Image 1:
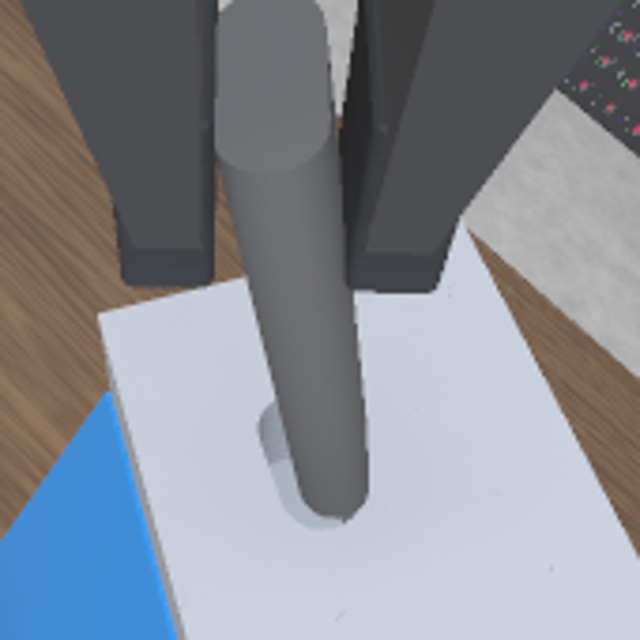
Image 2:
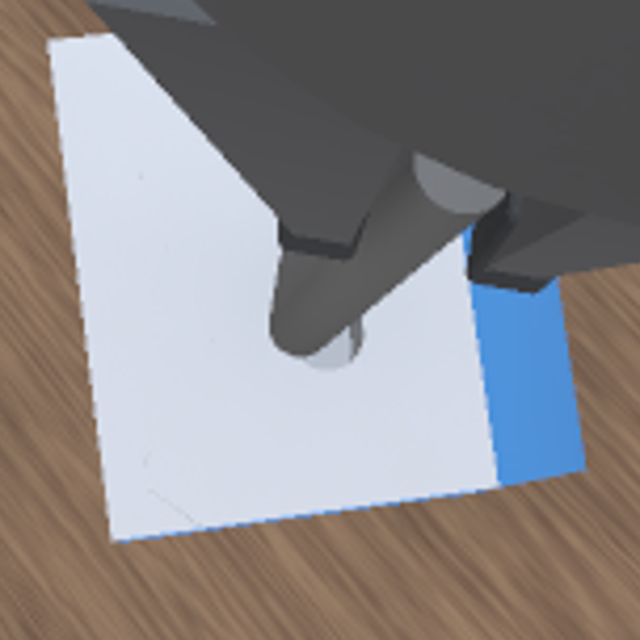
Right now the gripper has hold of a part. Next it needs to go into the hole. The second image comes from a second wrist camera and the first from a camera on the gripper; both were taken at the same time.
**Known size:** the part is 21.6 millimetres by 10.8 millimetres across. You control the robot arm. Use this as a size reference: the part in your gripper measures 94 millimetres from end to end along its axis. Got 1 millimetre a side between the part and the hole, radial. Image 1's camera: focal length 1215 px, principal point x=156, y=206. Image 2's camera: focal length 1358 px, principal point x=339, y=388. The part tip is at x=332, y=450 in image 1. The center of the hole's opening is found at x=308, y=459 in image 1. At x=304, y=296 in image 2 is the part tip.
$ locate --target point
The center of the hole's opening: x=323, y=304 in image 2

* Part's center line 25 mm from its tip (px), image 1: x=321, y=384
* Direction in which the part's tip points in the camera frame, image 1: [0.18, 0.53, 0.83]
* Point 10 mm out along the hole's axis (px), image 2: x=326, y=295
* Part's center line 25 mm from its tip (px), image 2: x=335, y=263
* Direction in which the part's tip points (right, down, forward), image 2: [-0.21, 0.14, 0.97]
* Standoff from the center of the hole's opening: 4 mm
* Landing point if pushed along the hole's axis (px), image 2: x=303, y=299
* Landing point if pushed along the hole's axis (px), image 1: x=331, y=461
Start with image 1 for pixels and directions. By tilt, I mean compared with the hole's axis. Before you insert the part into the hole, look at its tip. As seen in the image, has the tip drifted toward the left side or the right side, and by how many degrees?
The right side, 6 degrees
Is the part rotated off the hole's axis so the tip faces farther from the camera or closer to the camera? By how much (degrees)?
6° farther
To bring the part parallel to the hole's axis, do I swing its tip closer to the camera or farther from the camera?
Closer
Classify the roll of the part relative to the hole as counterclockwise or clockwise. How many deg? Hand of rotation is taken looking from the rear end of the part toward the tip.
18° clockwise
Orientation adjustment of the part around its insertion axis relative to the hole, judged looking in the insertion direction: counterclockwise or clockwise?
counterclockwise
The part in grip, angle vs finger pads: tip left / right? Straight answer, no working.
Right
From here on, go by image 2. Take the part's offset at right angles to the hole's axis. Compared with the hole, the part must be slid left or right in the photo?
Right
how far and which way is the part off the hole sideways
3 mm left
